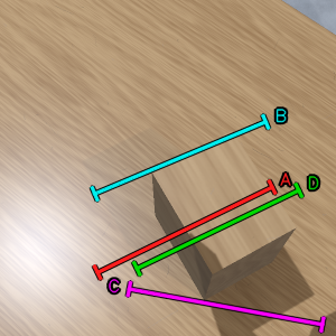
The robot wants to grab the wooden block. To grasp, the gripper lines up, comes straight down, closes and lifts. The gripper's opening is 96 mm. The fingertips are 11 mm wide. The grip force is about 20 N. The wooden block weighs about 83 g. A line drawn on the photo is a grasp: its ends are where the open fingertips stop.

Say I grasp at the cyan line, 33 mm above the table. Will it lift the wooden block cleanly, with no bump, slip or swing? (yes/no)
no
